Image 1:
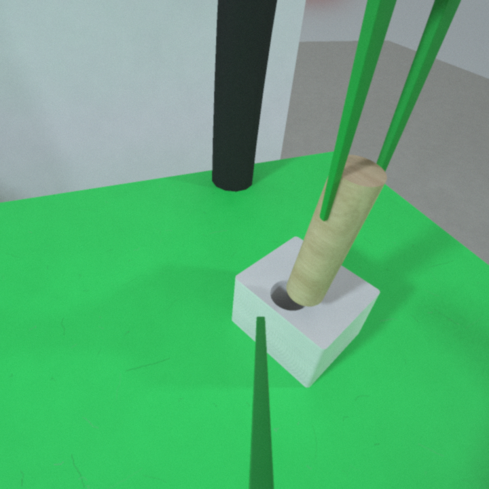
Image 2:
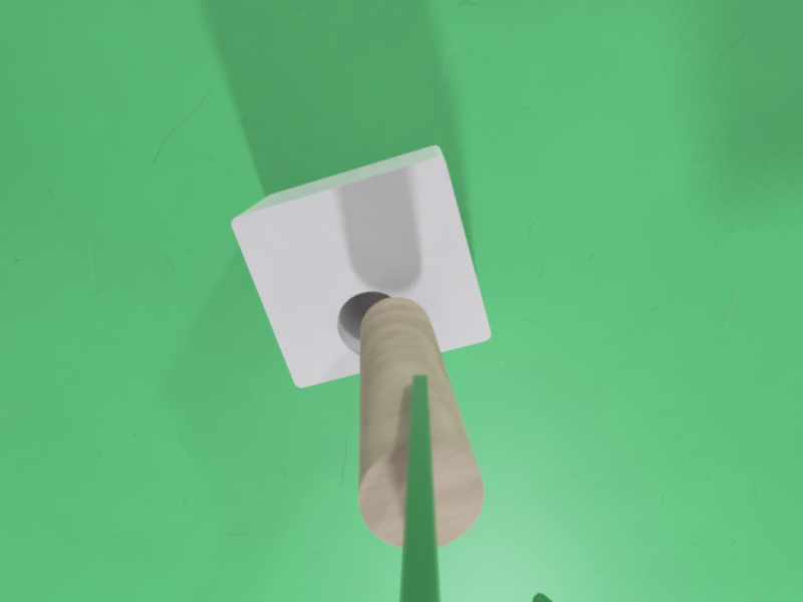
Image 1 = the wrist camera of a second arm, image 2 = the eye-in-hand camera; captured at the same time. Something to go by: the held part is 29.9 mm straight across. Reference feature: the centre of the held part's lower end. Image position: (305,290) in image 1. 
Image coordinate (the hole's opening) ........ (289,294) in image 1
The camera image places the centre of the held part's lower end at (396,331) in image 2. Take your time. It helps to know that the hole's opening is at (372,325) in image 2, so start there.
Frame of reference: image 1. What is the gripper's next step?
Tilt the held part's rear end 5° to the left and 2° away from the viewer, pivoting on its leading end. Shift the held part 10.8 mm to the left and 4.8 mm away from the viewer. Then push it straight in.
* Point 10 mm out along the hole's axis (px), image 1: (291,286)
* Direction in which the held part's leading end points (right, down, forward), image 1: [-0.16, 0.68, 0.71]
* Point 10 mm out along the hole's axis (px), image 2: (370,334)
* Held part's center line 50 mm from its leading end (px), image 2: (404,384)
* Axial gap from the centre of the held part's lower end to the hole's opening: 15.8 mm
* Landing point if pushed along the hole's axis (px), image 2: (397,317)
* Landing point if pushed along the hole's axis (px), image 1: (301,303)
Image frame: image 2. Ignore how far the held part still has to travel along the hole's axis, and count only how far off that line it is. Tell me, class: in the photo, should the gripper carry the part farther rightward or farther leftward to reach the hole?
It should carry it farther leftward.
